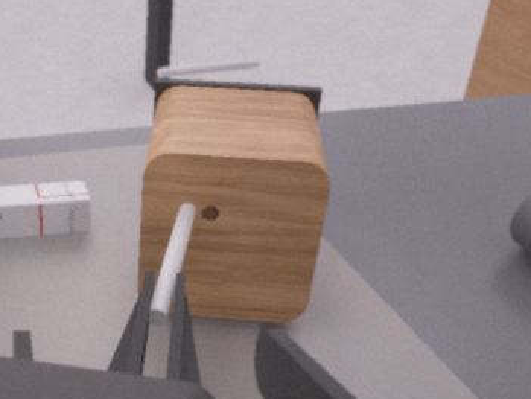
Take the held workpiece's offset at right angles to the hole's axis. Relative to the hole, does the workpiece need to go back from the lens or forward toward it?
Back from the lens, 1 mm.
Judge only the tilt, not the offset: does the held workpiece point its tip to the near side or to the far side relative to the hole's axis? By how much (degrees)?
far side, 3°
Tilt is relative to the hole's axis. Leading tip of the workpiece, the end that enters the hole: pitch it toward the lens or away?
Toward the lens
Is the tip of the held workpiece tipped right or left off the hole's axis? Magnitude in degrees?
right, 5°
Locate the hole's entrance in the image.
(210, 214)
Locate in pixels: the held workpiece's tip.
(187, 210)
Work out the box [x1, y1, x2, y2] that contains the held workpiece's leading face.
[179, 203, 195, 217]
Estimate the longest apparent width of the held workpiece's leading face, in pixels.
16 px
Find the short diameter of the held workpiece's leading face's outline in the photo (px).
15 px
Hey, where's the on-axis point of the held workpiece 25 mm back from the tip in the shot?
(177, 245)
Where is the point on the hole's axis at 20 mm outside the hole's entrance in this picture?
(209, 245)
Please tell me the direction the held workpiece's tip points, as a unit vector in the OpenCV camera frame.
[0.21, -0.52, 0.83]
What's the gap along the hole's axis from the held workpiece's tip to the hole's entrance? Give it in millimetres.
1 mm
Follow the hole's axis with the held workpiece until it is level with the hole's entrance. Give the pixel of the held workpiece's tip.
(188, 208)
